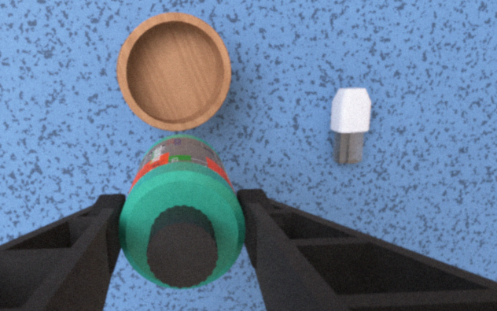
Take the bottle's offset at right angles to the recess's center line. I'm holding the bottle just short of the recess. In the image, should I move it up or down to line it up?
up
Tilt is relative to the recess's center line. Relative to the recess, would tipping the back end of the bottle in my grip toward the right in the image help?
Yes
